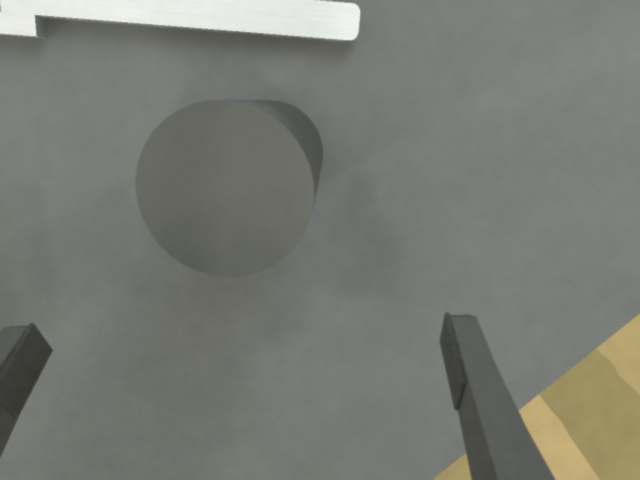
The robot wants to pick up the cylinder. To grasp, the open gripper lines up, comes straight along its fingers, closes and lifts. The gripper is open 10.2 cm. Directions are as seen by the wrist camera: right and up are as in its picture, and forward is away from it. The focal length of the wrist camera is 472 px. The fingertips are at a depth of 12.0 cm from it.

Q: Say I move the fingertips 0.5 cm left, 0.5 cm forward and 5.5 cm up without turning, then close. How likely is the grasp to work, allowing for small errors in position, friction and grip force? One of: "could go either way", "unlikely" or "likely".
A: could go either way

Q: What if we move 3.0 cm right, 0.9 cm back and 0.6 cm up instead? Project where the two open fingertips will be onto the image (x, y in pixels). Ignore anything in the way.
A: (147, 318) and (580, 307)

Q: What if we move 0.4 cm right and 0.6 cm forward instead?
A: (74, 331) and (452, 322)

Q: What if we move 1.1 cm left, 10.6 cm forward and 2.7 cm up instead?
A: (150, 235) and (362, 229)

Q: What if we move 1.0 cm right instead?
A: (81, 336) and (480, 327)
